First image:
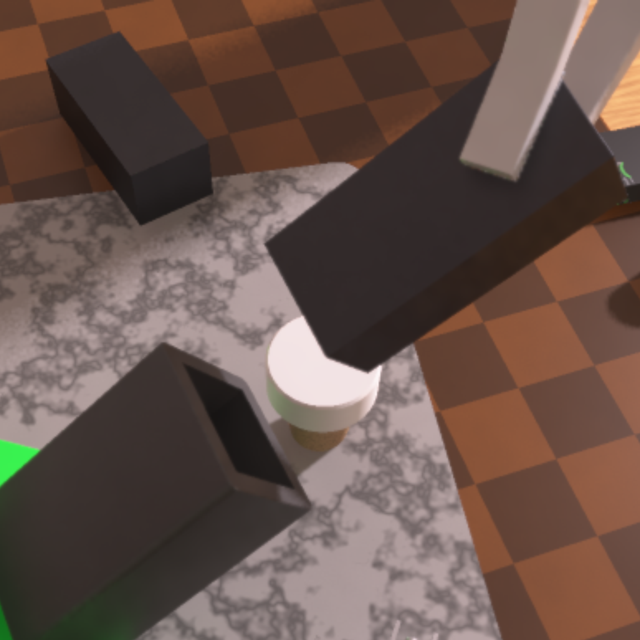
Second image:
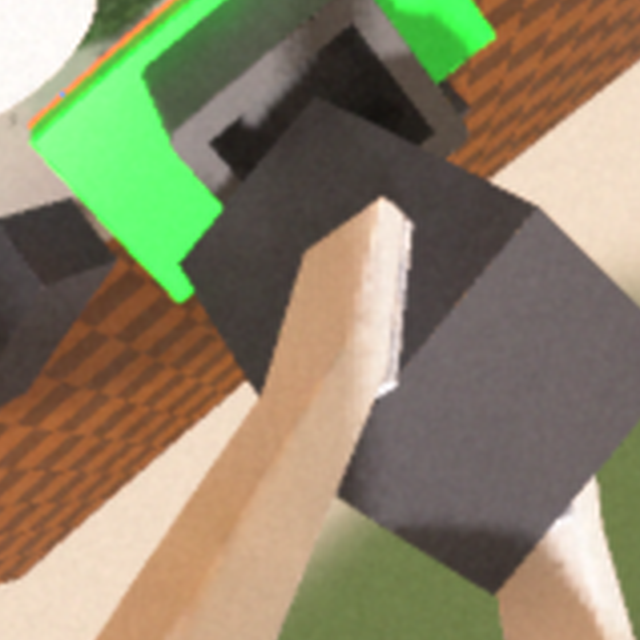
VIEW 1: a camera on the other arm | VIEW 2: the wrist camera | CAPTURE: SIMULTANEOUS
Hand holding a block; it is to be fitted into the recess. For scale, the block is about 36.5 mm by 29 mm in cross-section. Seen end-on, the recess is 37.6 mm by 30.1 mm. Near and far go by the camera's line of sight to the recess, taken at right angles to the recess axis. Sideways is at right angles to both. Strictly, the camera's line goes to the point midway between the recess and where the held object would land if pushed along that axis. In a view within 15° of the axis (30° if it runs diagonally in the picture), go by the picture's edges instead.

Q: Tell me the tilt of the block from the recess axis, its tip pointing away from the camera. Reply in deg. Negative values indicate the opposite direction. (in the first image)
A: 2
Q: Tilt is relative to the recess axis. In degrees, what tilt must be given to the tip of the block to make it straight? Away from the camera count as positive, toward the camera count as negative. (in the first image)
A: -2°
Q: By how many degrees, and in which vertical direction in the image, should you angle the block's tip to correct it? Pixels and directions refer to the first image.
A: 4° down
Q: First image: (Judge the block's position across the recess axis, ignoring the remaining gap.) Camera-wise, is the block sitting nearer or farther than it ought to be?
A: farther
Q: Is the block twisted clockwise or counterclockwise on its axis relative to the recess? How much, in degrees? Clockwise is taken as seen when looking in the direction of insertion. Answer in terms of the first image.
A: counterclockwise, 9°
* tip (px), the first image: [317, 311]
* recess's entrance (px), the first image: [239, 427]
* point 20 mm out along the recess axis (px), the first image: [293, 384]
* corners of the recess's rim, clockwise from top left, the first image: [181, 362], [242, 389], [295, 490], [236, 472]
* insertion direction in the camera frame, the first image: [-0.75, 0.56, 0.34]
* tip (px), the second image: [306, 230]
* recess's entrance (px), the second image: [324, 137]
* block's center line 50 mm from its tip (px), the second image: [410, 323]
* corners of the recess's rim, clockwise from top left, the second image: [207, 143], [352, 22], [436, 132], [298, 248]
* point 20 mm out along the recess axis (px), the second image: [349, 160]
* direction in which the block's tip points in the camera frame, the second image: [-0.47, -0.32, 0.82]
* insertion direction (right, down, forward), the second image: [-0.41, -0.37, 0.83]
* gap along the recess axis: 36 mm
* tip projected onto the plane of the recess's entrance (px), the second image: [268, 177]
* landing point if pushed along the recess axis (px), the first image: [222, 390]
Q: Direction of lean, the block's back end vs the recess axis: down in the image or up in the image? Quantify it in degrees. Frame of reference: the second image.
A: up, 2°
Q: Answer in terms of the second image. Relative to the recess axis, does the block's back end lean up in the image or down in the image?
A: up
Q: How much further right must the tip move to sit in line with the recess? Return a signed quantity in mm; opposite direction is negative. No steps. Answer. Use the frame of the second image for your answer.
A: 12
